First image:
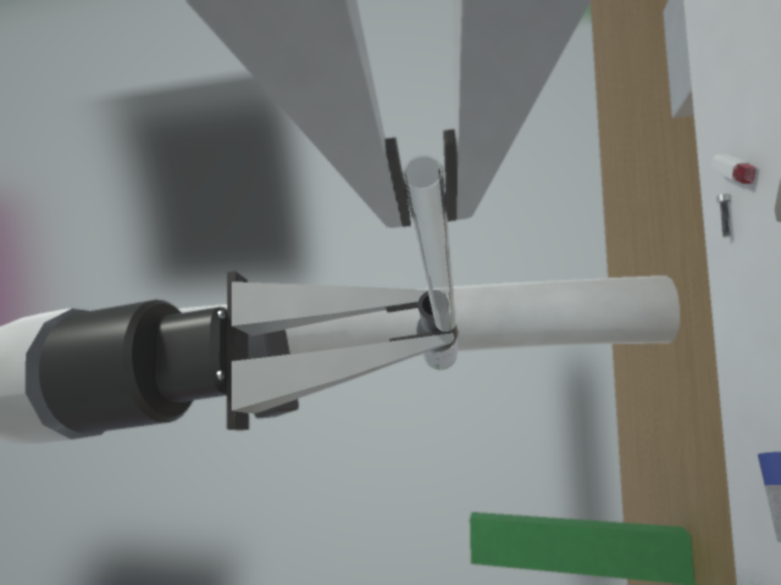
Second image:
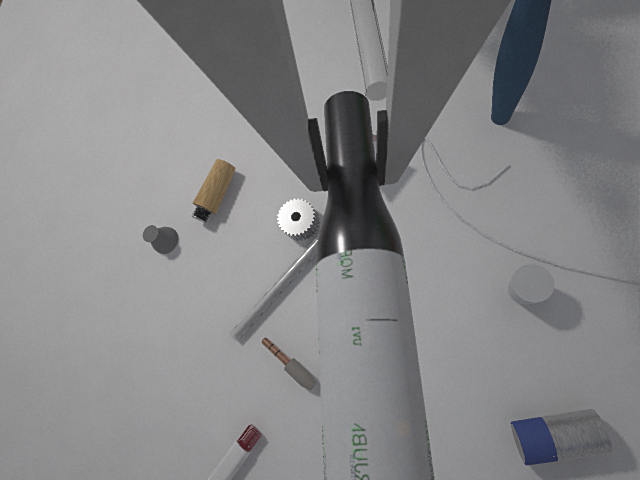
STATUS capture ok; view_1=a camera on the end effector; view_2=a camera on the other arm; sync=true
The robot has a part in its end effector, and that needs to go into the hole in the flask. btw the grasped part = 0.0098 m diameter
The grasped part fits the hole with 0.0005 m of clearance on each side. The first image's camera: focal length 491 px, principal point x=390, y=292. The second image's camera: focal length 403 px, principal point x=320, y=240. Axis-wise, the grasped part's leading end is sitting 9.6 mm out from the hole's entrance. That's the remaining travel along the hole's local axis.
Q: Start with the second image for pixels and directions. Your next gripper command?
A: Swing the part's rear end 3 degrees right, pivoting on its tip. Shift the part 11.5 mm left and 5.3 mm closer to the camera. Then slide it straight in.
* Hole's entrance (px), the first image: x=433, y=304
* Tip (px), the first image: x=445, y=321
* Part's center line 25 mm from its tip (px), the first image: x=443, y=303
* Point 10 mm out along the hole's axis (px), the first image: x=432, y=298
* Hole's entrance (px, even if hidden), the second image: x=346, y=106
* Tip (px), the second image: x=378, y=91
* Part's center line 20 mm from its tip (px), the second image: x=370, y=50
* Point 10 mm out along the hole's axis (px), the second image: x=344, y=84
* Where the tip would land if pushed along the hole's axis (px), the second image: x=381, y=112
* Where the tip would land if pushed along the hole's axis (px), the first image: x=446, y=326
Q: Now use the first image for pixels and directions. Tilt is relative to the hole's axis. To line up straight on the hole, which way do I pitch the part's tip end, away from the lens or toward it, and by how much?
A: Away from the lens, 3°
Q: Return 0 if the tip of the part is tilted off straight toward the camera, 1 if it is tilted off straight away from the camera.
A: 0
